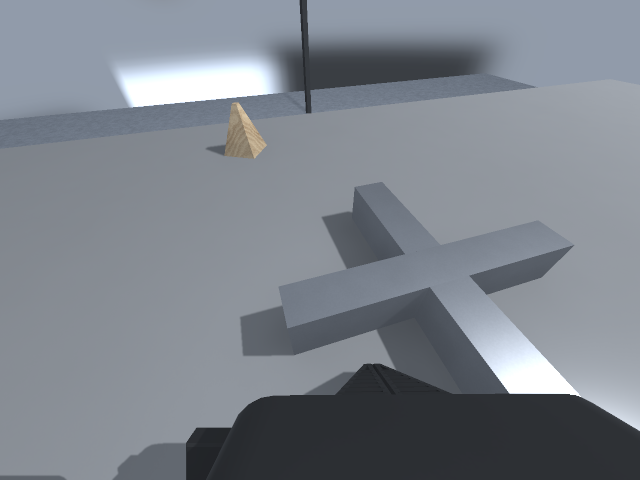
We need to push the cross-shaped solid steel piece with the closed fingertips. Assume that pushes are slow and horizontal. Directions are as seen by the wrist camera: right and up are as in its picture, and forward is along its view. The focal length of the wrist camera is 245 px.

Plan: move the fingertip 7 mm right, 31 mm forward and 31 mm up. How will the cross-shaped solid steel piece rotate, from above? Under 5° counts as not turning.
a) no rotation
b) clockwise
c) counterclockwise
b

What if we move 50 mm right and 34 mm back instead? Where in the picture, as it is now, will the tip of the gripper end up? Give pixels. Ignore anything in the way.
(554, 431)
